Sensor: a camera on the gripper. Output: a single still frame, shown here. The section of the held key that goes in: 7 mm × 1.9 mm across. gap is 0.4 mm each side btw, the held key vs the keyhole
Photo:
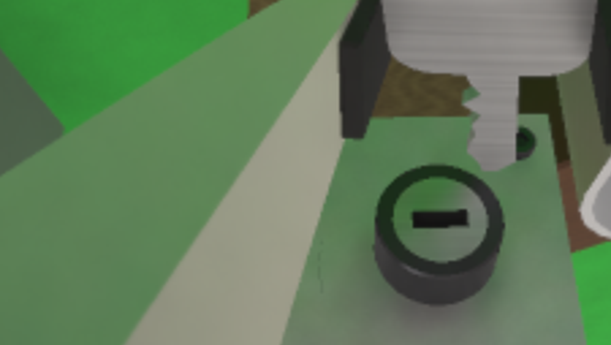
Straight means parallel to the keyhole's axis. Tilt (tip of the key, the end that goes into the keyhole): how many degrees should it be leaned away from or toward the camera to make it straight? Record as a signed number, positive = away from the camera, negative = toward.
-3.6°
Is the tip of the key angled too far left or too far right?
Too far right
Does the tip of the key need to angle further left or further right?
Further left
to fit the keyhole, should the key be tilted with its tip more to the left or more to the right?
left
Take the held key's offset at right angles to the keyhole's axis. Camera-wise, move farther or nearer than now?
Nearer
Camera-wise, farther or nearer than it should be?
Farther
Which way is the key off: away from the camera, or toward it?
away
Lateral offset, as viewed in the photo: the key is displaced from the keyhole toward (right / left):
Right
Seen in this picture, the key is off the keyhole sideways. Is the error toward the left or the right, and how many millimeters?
Toward the right, 5.4 mm
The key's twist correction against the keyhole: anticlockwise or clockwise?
The twist correction is anticlockwise.
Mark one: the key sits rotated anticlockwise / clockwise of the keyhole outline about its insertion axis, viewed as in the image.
clockwise
